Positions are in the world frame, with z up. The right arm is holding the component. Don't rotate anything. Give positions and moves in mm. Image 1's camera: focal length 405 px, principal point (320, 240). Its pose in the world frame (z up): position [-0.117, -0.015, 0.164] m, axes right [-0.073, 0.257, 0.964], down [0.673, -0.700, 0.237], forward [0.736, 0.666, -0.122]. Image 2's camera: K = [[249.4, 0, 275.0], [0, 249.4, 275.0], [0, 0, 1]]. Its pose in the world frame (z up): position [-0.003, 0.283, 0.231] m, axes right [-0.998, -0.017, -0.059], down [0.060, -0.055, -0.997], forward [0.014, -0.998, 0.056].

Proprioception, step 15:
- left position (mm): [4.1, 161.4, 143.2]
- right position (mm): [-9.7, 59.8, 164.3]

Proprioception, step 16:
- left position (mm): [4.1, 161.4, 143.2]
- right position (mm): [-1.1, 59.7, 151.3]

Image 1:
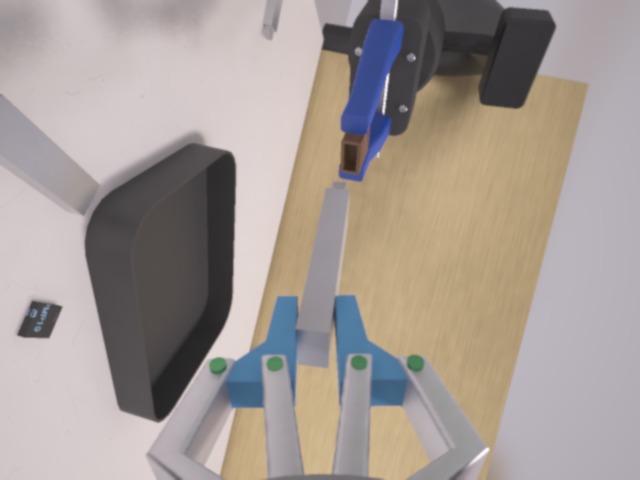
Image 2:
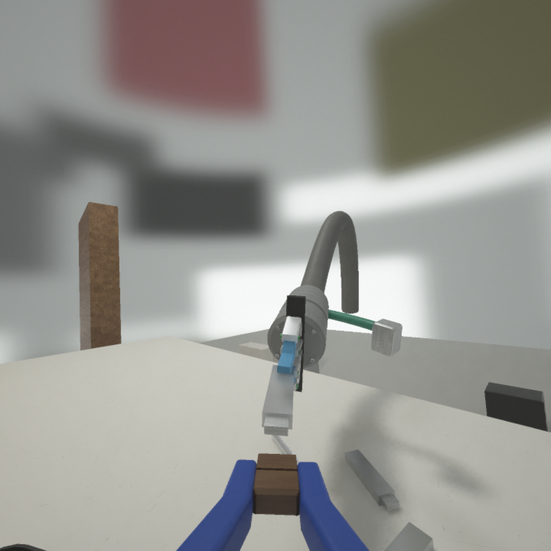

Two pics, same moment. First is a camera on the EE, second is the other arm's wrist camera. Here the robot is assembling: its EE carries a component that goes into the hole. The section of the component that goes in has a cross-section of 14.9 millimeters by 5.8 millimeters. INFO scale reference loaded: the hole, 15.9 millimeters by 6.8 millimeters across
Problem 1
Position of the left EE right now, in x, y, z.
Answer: [4.1, 161.4, 143.2]

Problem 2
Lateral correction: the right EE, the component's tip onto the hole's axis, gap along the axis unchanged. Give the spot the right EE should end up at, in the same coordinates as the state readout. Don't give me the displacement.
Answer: [-2.0, 59.7, 149.6]
